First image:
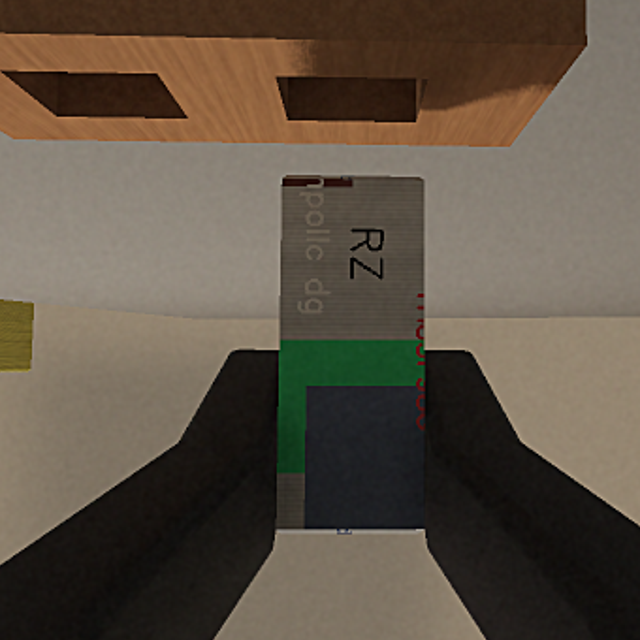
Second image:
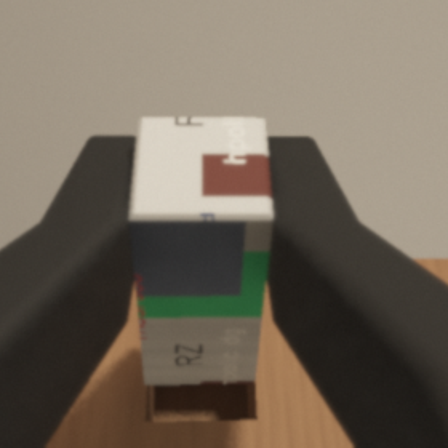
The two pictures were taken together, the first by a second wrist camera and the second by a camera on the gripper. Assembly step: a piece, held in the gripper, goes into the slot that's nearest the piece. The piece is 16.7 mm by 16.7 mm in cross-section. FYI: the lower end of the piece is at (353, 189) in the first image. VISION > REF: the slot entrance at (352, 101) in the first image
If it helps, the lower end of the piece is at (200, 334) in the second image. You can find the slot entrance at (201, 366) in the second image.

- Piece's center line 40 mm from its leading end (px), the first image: (350, 509)
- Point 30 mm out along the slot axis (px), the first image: (350, 332)
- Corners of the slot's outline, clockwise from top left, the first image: (275, 75), (428, 78), (416, 122), (287, 120)
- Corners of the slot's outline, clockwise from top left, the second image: (151, 318), (252, 318), (257, 420), (144, 421)
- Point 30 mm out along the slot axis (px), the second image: (202, 265)
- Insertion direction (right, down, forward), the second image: [-0.03, 0.75, 0.65]
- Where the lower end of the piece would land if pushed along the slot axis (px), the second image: (200, 370)
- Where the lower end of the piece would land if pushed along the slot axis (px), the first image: (354, 99)

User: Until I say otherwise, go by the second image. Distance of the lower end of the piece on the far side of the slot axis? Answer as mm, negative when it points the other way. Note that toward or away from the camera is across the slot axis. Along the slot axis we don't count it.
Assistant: -0.6

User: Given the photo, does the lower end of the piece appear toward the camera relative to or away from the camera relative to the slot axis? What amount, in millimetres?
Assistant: Toward, 0.6 mm
